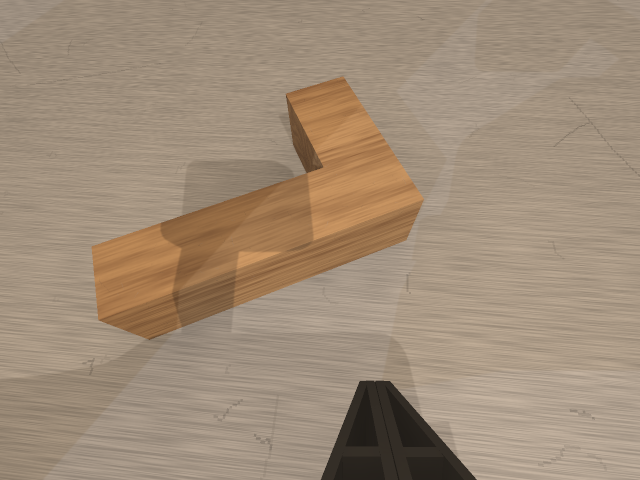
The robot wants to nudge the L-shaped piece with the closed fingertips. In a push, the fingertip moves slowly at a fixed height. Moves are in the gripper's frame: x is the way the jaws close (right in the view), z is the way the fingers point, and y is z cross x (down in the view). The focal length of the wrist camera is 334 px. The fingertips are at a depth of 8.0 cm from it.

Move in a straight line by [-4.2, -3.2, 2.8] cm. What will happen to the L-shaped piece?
It slides, and turns clockwise by about 20° (seen from above).

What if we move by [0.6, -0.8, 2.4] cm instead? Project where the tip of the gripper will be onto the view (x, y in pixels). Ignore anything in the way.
[384, 332]

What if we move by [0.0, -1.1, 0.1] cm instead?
[374, 371]
